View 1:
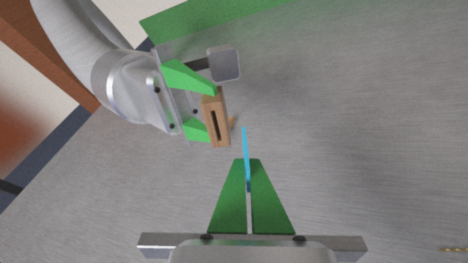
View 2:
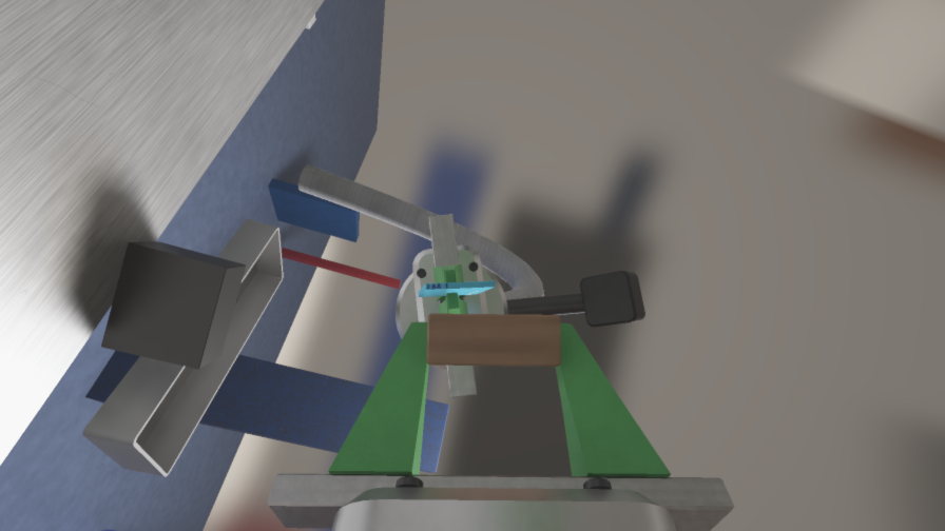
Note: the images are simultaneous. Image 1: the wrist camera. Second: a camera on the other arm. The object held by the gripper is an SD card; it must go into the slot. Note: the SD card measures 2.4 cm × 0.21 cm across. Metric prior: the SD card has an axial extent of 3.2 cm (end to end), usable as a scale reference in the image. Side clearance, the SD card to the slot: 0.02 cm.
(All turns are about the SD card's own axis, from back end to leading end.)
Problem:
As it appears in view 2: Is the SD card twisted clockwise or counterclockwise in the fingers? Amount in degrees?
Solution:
Clockwise, 4 degrees

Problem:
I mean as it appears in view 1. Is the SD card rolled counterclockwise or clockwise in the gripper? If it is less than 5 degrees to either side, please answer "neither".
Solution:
neither
